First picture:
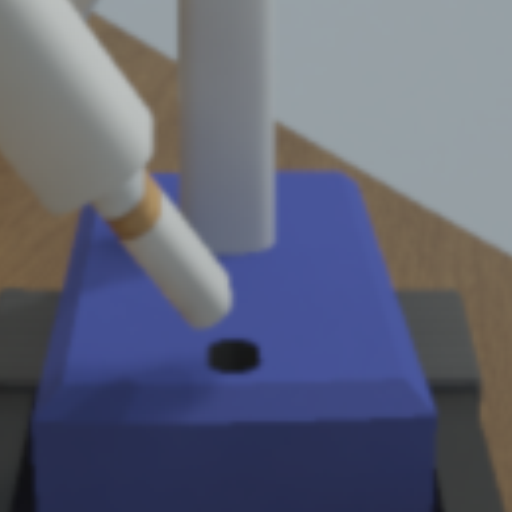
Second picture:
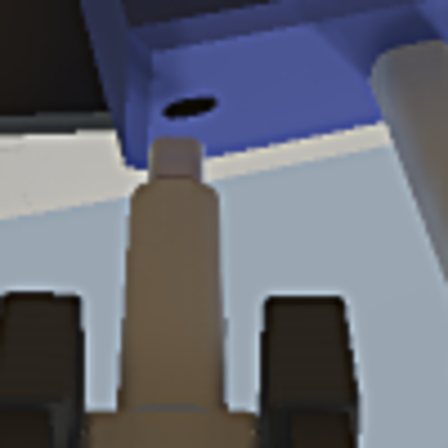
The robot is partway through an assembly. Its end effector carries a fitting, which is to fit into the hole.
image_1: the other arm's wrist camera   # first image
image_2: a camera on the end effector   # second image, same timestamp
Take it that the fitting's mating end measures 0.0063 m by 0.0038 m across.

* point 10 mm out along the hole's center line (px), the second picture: (211,178)
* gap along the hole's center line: 6.3 mm
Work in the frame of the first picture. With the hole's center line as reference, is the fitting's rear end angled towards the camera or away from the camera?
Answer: towards
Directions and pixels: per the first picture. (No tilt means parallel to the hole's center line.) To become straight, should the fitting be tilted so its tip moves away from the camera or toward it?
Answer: It should be tilted so its tip moves toward the camera.
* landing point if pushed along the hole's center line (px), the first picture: (210,374)
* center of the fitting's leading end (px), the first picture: (209,301)
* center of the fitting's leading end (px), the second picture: (176,149)
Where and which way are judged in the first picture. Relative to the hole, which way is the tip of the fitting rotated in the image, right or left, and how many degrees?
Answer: Right, 31 degrees
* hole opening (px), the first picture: (233,355)
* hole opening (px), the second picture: (190,107)
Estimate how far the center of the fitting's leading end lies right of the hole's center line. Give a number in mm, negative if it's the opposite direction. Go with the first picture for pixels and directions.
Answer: -1.8
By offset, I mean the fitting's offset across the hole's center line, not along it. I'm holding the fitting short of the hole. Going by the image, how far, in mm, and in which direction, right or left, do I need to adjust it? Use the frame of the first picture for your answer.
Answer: 1.8 mm, right
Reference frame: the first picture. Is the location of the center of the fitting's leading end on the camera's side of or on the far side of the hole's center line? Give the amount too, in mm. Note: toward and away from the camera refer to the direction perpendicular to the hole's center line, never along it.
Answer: camera's side, 3.5 mm
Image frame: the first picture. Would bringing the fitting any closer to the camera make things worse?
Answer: Yes
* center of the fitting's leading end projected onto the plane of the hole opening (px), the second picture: (163,104)
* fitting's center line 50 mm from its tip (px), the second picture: (172,410)
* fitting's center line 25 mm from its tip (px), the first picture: (23,62)
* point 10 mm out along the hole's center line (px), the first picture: (232,242)
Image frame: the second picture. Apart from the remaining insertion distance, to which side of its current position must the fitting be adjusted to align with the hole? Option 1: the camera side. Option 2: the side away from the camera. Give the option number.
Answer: 2
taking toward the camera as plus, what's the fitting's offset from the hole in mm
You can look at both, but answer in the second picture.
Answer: +2.5 mm
